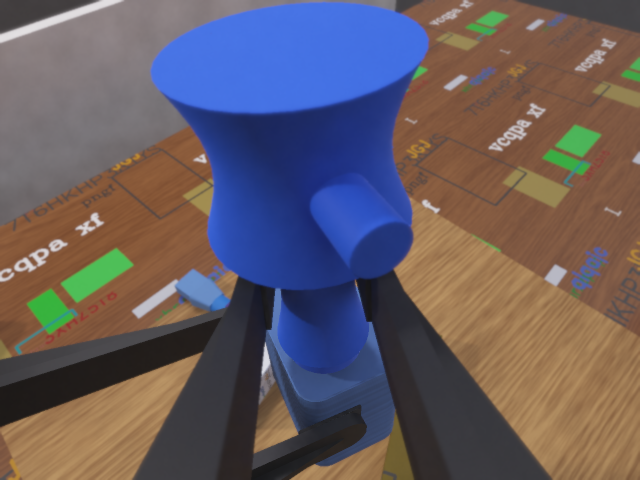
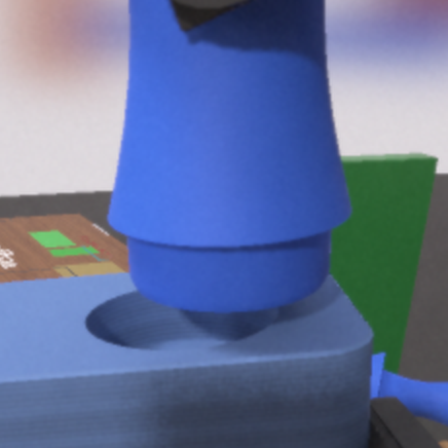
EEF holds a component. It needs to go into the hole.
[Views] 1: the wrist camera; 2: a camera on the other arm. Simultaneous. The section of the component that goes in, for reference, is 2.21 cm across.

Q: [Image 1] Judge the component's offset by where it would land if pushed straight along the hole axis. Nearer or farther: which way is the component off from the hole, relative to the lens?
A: Nearer

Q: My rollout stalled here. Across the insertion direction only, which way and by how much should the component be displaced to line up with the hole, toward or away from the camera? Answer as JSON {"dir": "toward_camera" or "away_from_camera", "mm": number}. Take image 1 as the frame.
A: {"dir": "away_from_camera", "mm": 5.8}

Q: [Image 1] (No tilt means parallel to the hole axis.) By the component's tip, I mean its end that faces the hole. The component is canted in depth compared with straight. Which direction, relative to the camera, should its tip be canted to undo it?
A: Toward the camera

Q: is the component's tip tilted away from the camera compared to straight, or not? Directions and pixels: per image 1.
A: yes

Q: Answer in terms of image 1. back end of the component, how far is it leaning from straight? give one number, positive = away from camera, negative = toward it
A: -2°
